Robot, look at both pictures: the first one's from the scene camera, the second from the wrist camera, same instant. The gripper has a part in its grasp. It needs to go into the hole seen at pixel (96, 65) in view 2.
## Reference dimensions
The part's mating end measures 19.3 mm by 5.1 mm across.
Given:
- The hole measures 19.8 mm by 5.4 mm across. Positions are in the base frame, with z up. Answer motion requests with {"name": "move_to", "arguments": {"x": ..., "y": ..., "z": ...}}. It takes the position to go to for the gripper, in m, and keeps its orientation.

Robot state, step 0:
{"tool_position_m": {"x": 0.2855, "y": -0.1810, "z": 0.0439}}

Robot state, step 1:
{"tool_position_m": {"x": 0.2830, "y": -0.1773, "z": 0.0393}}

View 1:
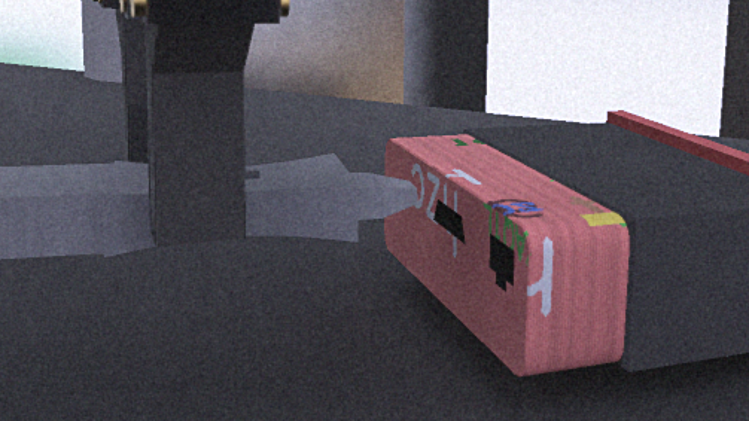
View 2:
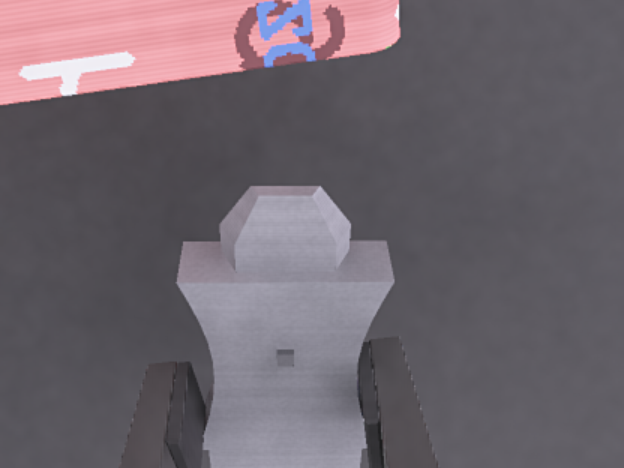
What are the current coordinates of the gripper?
{"x": 0.2830, "y": -0.1773, "z": 0.0393}
